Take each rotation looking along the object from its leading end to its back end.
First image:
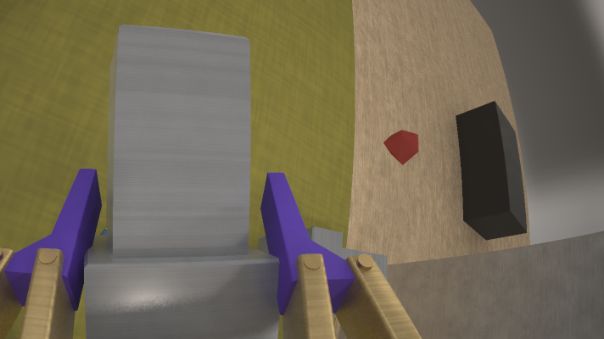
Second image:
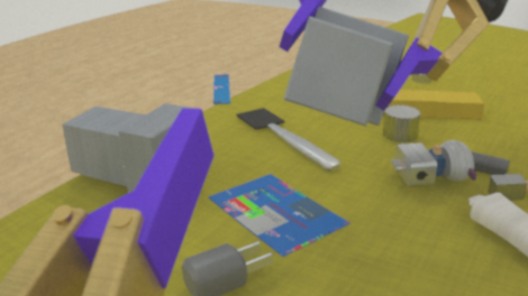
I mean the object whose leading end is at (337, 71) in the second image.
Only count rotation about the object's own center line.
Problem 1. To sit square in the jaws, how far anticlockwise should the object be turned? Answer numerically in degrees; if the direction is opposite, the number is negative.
-13
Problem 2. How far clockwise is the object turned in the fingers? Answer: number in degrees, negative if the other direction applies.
-13
